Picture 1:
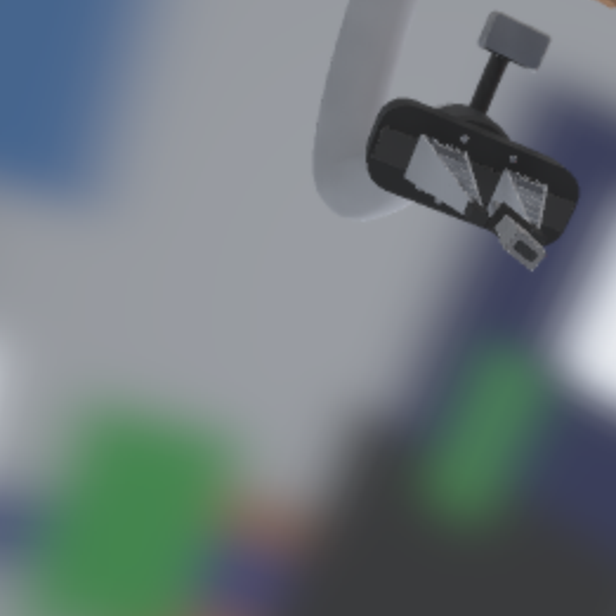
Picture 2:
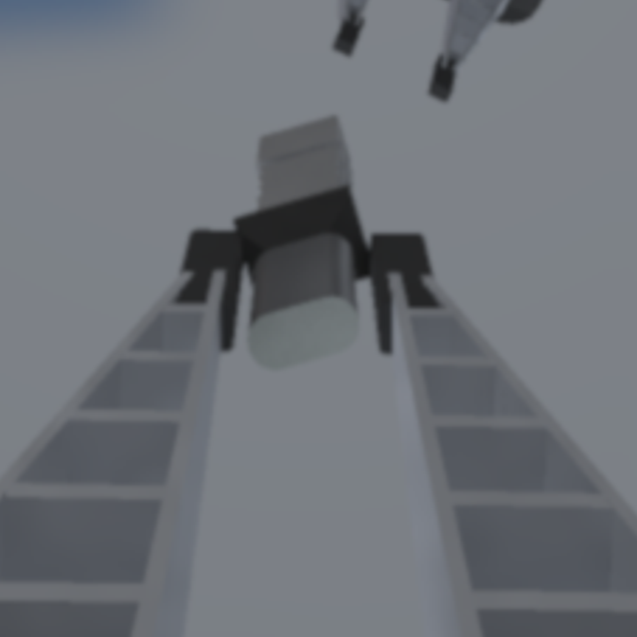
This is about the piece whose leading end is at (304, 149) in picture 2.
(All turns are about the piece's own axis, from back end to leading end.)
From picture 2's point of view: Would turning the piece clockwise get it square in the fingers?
Yes
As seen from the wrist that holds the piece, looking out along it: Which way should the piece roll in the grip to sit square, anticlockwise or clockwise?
Clockwise
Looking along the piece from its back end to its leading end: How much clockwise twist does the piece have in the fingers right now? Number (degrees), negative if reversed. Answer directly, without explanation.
-17
